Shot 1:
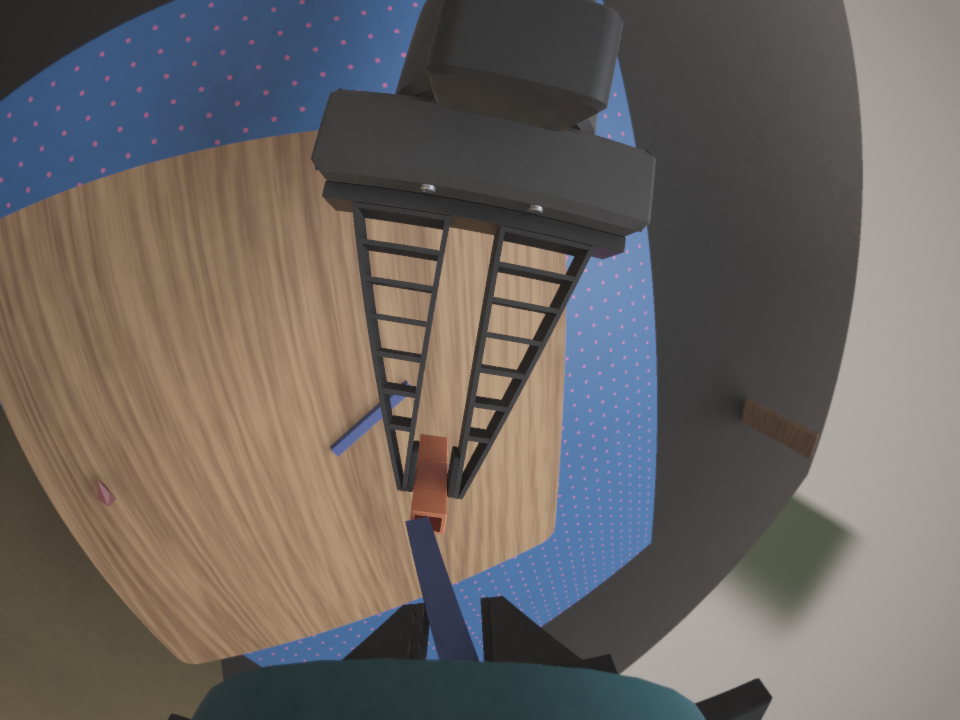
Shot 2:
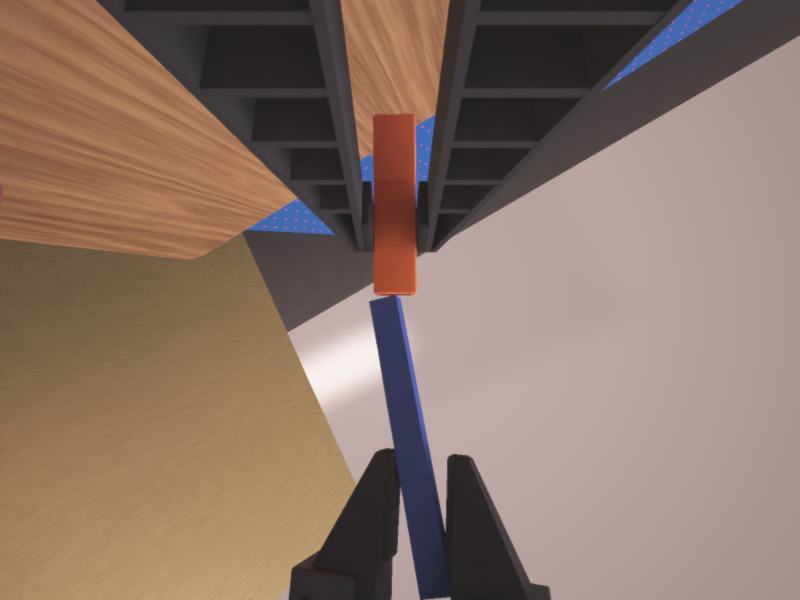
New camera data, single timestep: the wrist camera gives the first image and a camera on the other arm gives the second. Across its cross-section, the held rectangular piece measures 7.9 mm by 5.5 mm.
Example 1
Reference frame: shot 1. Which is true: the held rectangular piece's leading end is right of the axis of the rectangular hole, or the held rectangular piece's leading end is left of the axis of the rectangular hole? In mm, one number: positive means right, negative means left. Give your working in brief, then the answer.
Tip at (418, 525), rectangular hole at (427, 523)
Gap along the axis ≈ 1.5 mm
Pushed straight in, it lands at (418, 522)
Its miss has a component of 9.1 px left
Scale that way ≈ 3.0 px/mm
Offset = 9.1 / 3.0 = 3.0 mm
So: -3.0
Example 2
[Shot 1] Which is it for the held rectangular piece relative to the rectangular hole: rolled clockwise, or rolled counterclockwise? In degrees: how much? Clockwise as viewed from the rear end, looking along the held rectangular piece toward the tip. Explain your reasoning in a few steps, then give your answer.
Across its tip, its midline runs from (406, 527) to (429, 523)
Matched to the rectangular hole, that would run from (406, 525) to (430, 525)
So it's rolled about 14° counterclockwise
So: 14° counterclockwise
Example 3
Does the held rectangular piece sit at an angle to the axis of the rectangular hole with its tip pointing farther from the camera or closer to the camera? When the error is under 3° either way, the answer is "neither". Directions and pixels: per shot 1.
farther
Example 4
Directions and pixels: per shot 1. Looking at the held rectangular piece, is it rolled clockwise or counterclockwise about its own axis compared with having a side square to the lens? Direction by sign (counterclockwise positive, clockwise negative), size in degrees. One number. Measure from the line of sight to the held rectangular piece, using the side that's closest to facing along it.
-3
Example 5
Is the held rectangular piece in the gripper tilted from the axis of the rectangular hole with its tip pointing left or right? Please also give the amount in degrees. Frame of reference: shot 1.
11° left
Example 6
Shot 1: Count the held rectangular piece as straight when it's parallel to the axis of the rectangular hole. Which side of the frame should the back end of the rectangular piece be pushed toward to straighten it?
Left
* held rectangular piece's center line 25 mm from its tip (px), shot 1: (430, 570)
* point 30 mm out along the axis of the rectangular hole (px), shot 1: (423, 593)
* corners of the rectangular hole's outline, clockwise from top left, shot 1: (414, 514), (442, 517), (439, 532), (413, 529)
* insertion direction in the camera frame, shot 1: [-0.06, -0.35, 0.94]
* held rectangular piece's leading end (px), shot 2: (385, 299)
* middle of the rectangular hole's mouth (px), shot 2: (395, 294)
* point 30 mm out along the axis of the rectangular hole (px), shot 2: (396, 400)
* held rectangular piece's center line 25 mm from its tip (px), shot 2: (400, 386)
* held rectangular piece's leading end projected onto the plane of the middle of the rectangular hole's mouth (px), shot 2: (385, 294)
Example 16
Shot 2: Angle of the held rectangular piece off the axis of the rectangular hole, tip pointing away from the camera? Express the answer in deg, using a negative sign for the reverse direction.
+13
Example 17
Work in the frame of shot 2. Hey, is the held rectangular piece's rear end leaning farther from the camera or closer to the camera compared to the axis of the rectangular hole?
closer
